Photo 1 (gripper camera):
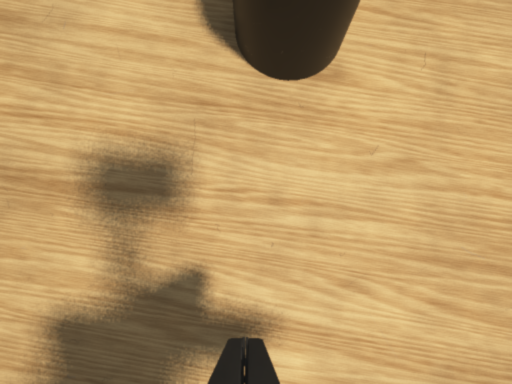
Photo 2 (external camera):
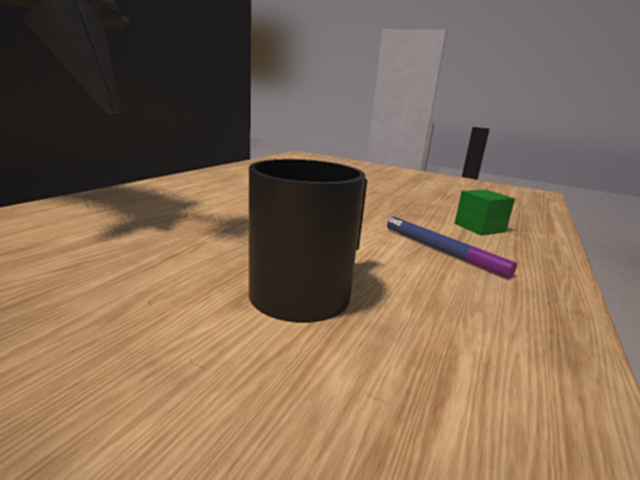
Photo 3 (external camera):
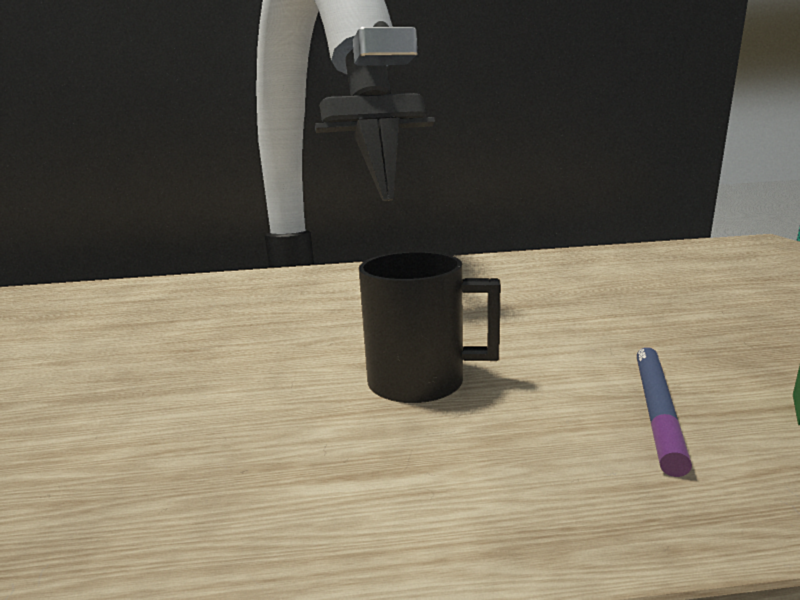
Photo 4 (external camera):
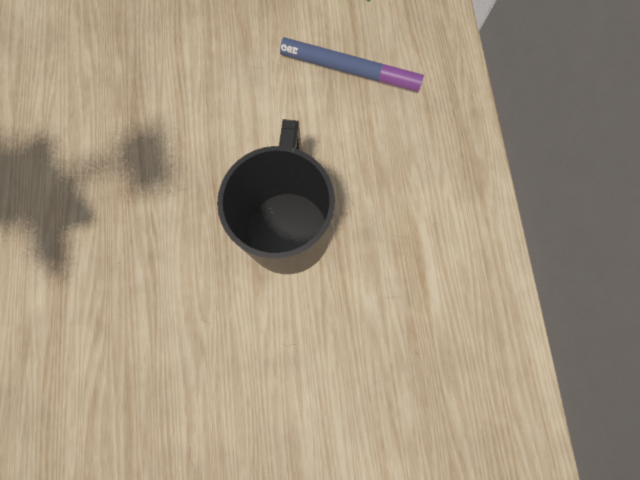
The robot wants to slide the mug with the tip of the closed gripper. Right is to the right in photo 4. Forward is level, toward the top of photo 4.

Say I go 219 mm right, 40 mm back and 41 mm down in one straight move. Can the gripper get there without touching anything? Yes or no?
Yes
